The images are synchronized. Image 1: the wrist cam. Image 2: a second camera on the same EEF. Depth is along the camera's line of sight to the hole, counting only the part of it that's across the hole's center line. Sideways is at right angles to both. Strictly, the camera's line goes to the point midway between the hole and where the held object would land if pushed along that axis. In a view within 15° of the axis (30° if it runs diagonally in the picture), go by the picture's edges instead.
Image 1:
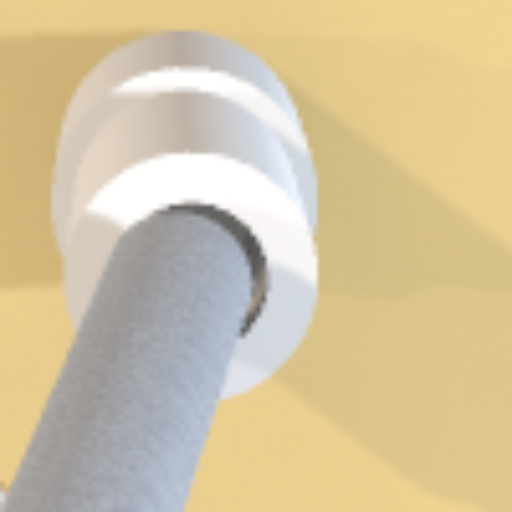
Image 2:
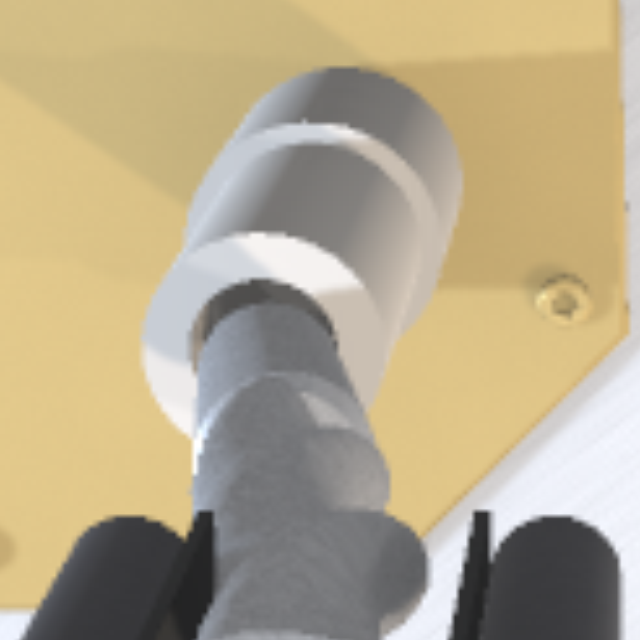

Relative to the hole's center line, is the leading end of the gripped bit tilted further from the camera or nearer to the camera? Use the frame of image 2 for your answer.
further

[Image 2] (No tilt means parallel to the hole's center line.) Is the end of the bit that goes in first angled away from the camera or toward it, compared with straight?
away

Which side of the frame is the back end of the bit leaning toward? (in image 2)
Right

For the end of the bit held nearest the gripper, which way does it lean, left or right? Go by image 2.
right
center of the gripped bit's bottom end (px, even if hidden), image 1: [181, 274]
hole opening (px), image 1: [191, 280]
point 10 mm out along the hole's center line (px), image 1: [193, 308]
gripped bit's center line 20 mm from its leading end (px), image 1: [139, 387]
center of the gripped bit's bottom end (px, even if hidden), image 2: [268, 370]
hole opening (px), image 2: [263, 349]
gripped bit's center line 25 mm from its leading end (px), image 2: [275, 406]
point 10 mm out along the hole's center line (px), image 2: [245, 388]
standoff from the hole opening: 2.5 mm
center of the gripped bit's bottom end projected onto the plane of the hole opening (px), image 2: [273, 361]
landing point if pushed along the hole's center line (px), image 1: [181, 267]

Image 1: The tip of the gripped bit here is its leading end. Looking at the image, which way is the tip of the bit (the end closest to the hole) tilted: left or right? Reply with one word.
right

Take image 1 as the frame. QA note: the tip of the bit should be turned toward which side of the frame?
Left

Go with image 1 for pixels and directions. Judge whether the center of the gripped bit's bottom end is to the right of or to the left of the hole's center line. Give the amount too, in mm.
left, 0.8 mm

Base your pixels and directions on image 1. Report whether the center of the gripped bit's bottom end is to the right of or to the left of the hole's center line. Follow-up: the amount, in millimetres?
left, 0.8 mm
